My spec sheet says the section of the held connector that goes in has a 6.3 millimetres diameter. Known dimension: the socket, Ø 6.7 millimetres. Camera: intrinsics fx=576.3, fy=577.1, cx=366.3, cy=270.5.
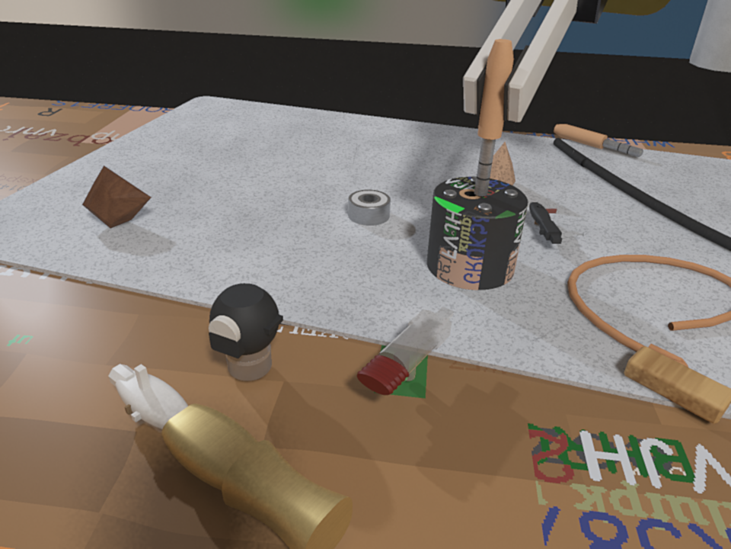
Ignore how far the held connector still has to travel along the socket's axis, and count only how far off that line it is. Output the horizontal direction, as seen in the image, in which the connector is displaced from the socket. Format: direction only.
right
